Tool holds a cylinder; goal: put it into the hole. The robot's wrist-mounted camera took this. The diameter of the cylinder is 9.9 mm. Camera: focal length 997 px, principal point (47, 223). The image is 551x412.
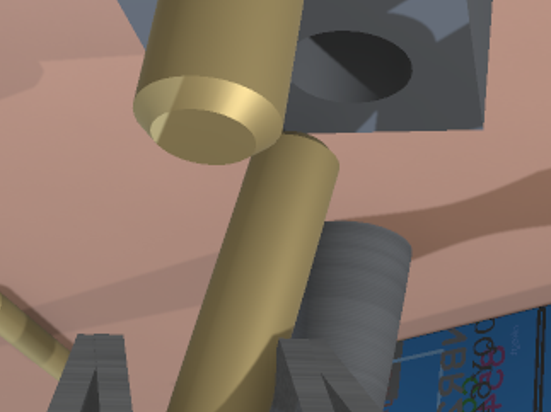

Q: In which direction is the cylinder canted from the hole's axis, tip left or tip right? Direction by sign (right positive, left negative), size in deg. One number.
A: 7

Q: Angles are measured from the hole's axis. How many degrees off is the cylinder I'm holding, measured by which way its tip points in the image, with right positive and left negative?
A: 7°

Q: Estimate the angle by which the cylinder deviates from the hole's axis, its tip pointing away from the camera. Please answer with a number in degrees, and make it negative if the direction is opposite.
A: 2

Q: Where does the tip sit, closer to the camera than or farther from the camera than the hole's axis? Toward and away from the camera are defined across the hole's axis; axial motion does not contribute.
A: farther

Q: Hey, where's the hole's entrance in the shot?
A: (347, 68)

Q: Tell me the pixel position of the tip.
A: (299, 148)

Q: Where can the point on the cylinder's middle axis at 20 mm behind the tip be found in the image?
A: (252, 300)

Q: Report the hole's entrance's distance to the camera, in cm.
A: 11.0 cm

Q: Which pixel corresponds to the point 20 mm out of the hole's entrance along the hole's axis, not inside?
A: (323, 240)

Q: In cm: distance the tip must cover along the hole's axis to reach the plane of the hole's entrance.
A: 0.26 cm

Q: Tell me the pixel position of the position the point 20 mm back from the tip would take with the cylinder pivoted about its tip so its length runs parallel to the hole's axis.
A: (274, 307)

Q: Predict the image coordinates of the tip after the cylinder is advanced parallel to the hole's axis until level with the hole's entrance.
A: (302, 129)
